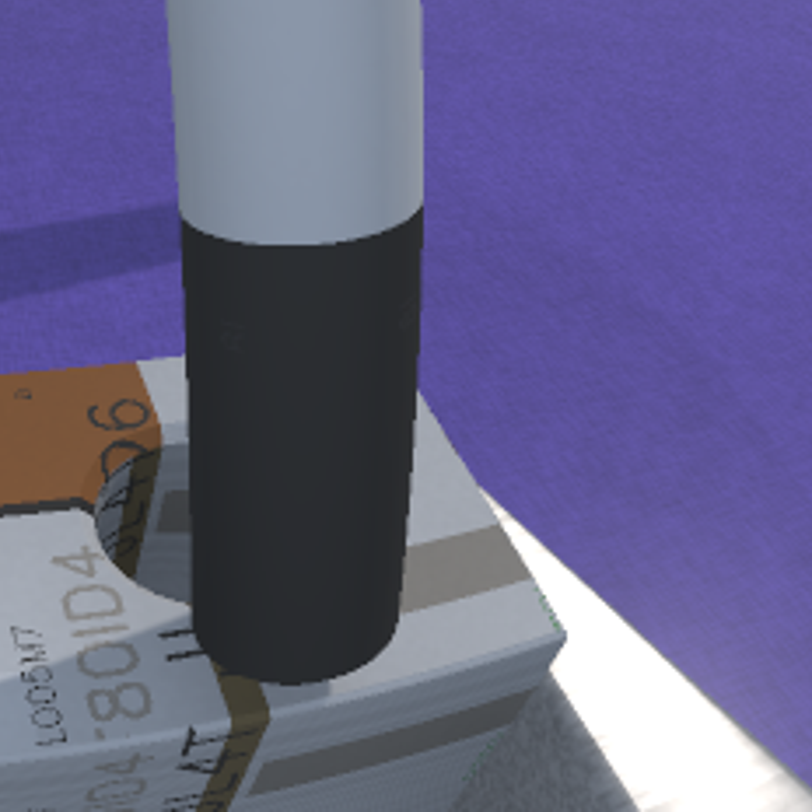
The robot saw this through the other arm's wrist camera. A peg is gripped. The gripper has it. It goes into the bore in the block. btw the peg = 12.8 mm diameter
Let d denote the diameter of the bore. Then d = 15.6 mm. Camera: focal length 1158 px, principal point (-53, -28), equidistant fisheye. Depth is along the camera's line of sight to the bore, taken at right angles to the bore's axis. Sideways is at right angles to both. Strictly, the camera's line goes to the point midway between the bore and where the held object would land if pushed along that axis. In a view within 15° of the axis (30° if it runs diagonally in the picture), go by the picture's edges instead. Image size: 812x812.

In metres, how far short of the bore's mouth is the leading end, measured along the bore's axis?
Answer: 0.0023 m

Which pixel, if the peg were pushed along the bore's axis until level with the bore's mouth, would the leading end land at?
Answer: (285, 657)

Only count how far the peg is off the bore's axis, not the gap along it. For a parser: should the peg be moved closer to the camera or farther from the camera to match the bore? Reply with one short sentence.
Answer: It should be moved farther from the camera.

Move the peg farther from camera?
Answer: Yes

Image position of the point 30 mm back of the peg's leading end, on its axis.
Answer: (300, 190)

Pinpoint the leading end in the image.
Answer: (293, 637)

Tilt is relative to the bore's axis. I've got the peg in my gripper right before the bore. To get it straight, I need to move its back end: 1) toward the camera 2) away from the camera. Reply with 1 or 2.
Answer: 1

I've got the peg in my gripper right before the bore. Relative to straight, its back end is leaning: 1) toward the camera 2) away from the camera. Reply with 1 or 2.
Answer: 2

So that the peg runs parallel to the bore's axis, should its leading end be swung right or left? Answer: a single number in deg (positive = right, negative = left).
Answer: -13

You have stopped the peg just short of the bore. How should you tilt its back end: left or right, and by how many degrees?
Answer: Right, 13°

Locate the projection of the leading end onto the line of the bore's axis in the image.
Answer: (210, 488)

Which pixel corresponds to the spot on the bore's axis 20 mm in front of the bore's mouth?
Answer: (256, 293)

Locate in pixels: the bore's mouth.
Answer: (205, 509)
